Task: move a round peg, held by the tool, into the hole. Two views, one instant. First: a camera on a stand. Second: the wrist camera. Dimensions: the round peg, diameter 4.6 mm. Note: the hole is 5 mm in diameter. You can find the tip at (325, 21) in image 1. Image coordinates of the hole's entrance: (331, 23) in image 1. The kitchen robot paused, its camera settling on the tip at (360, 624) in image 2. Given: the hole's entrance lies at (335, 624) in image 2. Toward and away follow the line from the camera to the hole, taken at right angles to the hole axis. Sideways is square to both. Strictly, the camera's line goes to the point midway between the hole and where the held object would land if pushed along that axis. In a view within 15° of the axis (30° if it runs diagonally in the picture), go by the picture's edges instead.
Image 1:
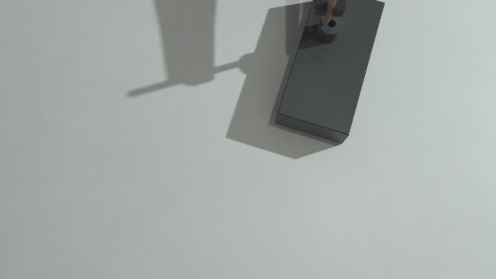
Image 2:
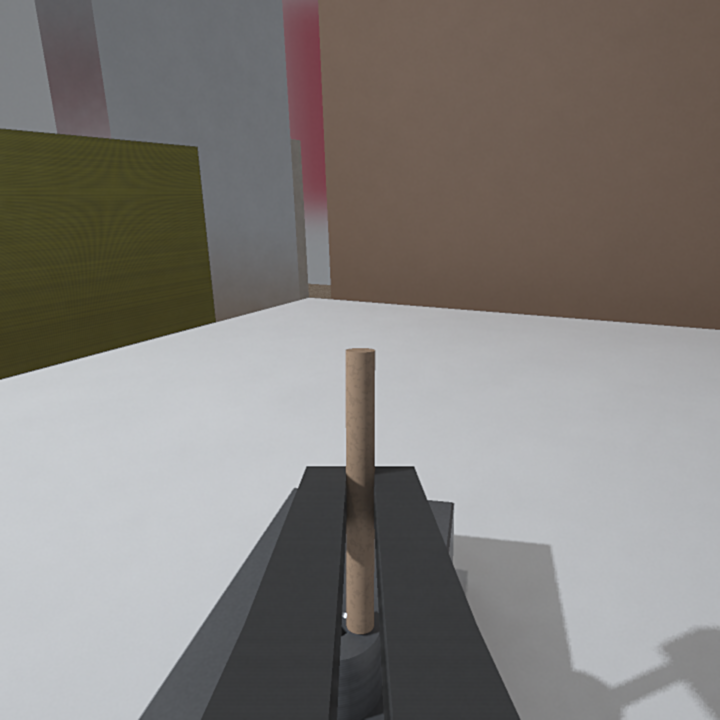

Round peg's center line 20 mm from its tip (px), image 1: (329, 9)
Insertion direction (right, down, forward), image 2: [0.03, 0.96, 0.28]
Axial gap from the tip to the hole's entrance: 0.04 cm
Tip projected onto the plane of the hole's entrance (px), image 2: (360, 626)
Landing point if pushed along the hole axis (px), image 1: (325, 21)

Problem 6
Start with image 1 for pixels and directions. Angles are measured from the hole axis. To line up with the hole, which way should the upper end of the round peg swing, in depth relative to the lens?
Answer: Away from the lens

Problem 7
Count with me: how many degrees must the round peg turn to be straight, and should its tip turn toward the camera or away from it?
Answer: 7 degrees, toward the camera.

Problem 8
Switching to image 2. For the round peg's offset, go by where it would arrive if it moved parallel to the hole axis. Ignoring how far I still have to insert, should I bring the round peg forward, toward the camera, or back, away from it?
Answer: I should bring it back.

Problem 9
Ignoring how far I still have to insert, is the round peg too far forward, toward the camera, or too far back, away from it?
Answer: It's too far forward.
